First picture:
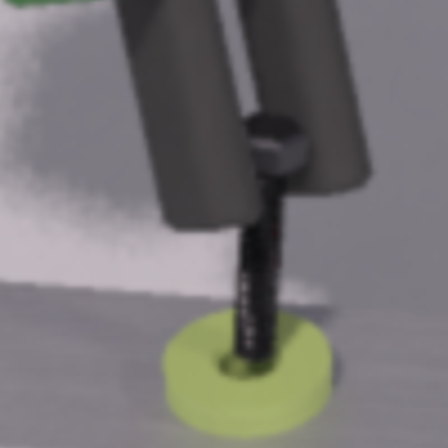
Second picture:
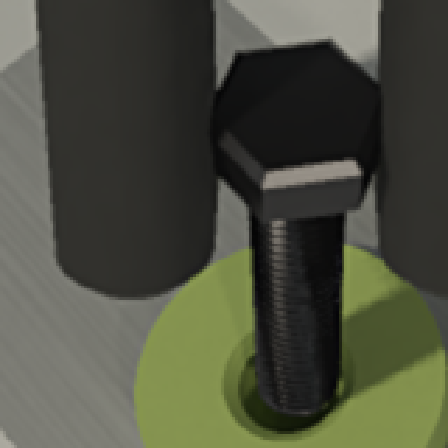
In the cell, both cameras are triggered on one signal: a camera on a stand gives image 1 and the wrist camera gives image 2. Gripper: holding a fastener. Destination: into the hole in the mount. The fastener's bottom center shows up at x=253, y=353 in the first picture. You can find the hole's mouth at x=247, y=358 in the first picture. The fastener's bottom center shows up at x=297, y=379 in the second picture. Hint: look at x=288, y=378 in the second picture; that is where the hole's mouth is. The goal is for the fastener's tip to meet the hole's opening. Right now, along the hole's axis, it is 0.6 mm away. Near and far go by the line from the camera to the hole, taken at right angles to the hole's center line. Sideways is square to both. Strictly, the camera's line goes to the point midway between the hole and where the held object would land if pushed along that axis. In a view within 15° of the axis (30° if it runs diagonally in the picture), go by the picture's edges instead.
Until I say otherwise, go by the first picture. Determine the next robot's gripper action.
Swing the fastener's tail end 7° left and 8° to the near side, pivoting on its bottom. Move the fastener 1 mm left. Then slide it straight in.

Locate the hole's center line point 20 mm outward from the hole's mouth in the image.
x=236, y=209

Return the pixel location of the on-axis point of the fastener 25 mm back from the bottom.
x=266, y=148

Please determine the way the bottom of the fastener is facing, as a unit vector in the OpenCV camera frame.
[-0.08, 0.85, 0.52]

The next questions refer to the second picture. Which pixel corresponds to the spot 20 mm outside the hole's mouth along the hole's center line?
x=214, y=212

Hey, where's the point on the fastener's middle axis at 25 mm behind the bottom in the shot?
x=297, y=135

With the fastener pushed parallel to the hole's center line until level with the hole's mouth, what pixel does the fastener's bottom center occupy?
x=299, y=382

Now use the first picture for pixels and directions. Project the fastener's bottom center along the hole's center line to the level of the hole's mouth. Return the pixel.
x=253, y=357

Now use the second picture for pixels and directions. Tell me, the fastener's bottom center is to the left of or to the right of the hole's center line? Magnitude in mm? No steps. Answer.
0 mm

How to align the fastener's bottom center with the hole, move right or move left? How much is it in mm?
0 mm
